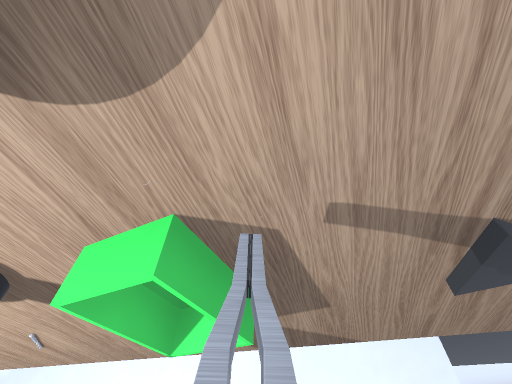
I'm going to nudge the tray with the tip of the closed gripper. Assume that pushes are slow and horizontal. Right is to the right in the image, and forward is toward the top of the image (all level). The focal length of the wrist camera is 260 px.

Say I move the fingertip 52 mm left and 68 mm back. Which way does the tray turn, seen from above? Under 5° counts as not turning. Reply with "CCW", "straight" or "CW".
straight

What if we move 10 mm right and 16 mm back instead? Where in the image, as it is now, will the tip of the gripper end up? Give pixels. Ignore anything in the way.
(269, 261)
